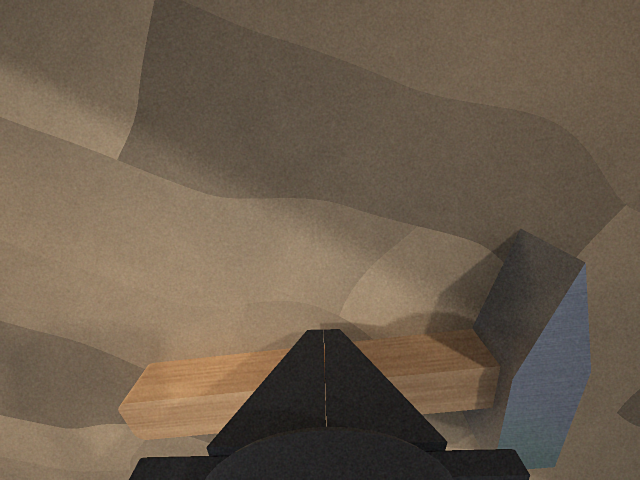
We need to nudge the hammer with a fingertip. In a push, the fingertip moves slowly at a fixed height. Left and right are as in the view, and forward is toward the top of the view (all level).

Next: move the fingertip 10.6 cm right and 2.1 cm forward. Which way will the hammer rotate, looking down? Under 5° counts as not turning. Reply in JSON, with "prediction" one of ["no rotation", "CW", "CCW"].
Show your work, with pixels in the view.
The push goes from (323, 333) to (596, 290).
In the view, it goes mostly right.
The center of mass is at (498, 377). Projected to the push's height, it's at (489, 364).
The push's line passes above the center of mass.
Pushing right, above the center of mass, turns it clockwise.
Answer: {"prediction": "CW"}

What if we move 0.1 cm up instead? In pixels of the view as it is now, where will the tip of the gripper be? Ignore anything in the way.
(323, 335)

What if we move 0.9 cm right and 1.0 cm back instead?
(344, 350)
